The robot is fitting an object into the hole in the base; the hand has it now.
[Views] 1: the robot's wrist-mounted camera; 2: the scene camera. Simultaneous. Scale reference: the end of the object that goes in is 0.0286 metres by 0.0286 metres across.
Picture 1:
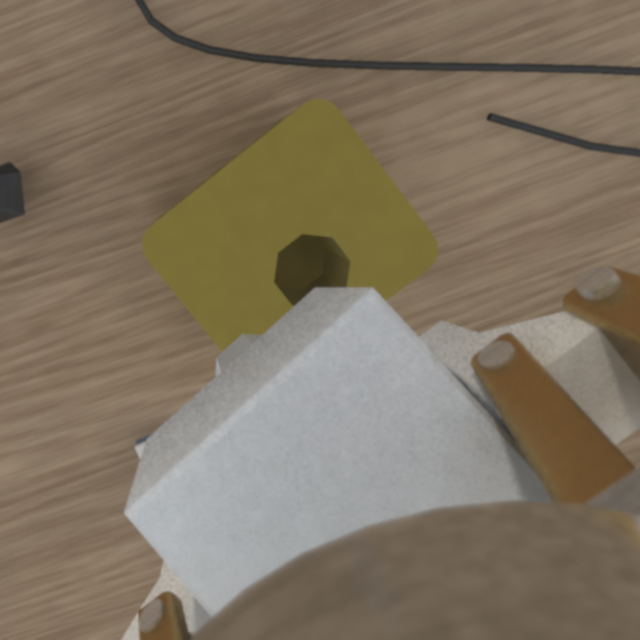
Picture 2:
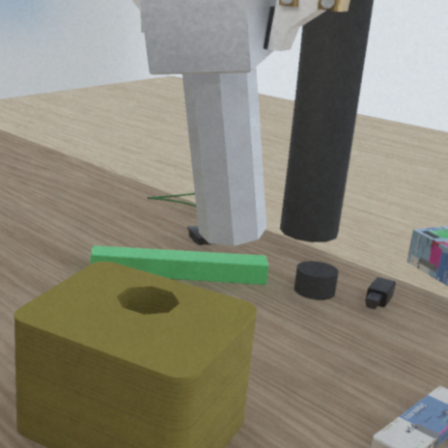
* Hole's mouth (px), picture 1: (312, 271)
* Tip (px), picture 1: (257, 377)
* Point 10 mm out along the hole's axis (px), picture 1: (317, 275)
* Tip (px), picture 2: (232, 230)
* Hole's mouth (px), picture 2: (147, 299)
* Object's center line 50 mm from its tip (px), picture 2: (223, 129)
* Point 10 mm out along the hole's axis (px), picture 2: (148, 282)
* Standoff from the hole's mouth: 0.0465 m
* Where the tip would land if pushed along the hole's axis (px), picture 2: (223, 317)
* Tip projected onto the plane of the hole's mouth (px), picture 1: (243, 338)
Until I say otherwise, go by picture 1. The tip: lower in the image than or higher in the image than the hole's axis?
Lower
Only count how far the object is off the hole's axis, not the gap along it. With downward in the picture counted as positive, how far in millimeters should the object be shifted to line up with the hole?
-28.8 mm
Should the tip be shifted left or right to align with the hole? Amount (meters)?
Right, 0.0281 m
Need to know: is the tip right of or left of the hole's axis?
Left
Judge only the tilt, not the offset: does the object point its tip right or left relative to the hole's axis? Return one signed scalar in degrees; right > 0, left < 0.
1
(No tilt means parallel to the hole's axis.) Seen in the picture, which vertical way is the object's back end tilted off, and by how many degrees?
Up, 11°
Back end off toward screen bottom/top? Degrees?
Toward screen top, 11°
